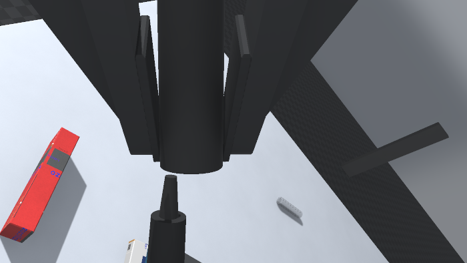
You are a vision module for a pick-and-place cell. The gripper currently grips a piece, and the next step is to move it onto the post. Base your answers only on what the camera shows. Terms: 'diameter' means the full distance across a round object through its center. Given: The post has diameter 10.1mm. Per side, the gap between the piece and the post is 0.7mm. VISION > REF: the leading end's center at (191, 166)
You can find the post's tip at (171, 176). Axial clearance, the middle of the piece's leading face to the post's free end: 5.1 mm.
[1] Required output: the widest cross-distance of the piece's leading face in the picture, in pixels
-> 62
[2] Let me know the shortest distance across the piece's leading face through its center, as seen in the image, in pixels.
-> 15
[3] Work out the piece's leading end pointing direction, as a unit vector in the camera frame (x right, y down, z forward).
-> [0.00, 0.99, 0.15]
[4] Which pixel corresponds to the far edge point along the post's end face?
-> (171, 174)
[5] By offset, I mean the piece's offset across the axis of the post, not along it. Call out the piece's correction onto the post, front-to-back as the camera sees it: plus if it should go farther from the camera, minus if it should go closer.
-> +9.9 mm
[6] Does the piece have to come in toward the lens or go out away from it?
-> out
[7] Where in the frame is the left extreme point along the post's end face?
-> (165, 175)
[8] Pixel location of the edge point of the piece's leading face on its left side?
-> (160, 166)
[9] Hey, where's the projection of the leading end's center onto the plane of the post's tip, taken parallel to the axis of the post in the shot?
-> (189, 189)
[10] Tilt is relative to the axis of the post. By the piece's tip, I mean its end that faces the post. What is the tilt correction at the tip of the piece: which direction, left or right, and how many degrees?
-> Left, 4°
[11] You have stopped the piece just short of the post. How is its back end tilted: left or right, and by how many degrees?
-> Left, 4°
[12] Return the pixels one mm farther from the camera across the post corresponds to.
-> 1.1
